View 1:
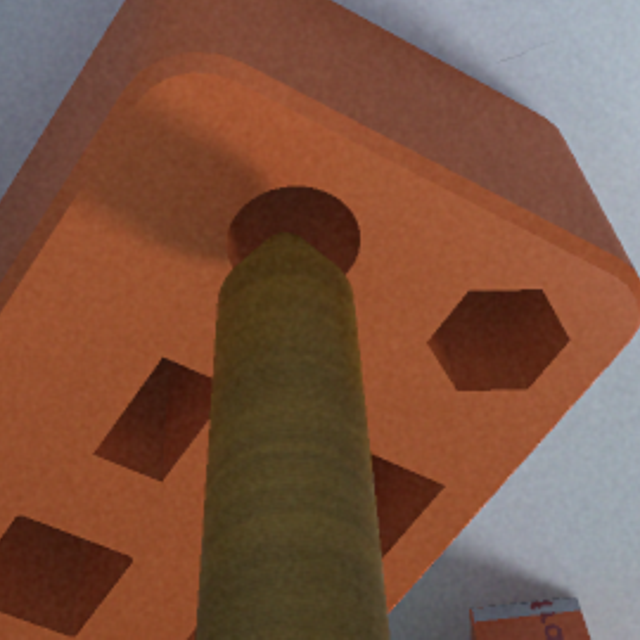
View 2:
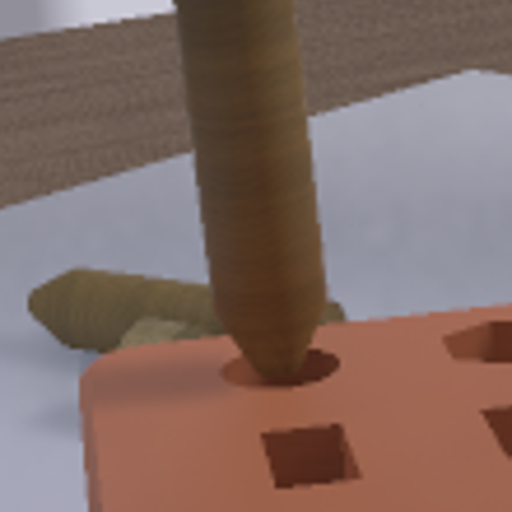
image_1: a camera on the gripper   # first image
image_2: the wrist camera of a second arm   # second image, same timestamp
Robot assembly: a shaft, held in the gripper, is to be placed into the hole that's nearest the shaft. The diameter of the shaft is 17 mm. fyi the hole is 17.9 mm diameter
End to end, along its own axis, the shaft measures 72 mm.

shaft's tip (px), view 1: (285, 252)
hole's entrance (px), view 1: (293, 243)
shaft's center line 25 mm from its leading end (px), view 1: (287, 395)
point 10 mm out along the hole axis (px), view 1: (298, 293)
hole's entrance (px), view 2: (280, 367)
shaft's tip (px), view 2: (278, 369)
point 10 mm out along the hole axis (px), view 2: (274, 303)
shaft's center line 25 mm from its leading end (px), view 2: (259, 208)
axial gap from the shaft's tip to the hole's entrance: 0.3 mm
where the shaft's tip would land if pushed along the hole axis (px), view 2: (279, 371)
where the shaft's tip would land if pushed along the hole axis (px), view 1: (284, 250)
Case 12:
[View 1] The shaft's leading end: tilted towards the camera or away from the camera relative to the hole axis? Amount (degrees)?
0.4° away
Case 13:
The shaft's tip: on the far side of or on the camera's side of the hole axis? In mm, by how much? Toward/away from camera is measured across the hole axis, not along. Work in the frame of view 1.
1.1 mm to the far side
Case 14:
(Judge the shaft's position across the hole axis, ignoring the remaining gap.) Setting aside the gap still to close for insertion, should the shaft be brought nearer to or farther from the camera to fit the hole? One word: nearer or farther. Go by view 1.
nearer
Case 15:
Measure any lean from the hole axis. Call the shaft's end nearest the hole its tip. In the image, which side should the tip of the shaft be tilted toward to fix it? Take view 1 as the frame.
Left
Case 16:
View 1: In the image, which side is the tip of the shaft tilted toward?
Right
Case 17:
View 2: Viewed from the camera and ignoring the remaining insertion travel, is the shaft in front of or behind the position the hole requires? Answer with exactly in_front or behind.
in_front
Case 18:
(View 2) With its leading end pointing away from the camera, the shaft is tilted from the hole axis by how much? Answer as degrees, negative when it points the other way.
1.3
